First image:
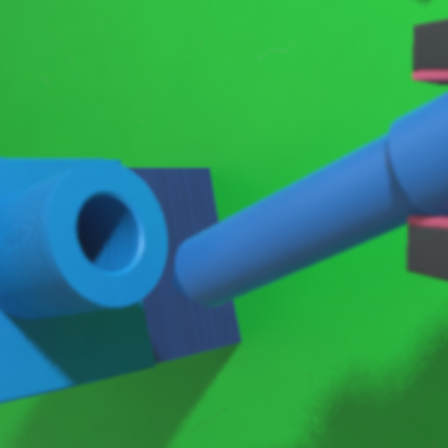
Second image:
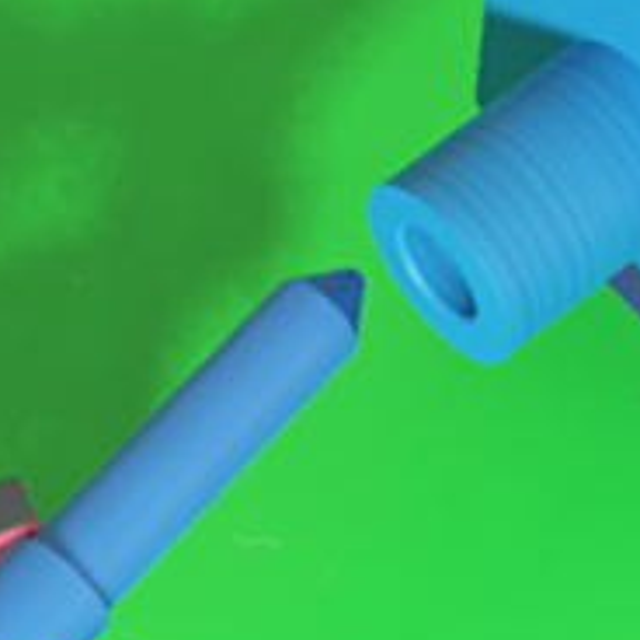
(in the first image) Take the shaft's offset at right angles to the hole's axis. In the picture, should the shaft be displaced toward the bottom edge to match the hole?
No
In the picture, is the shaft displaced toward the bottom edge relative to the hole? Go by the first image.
Yes
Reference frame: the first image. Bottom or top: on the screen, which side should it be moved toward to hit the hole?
top
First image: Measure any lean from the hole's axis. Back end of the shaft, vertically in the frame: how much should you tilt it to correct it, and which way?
9.5°, down
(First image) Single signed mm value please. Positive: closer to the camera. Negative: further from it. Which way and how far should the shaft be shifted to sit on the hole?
11.6
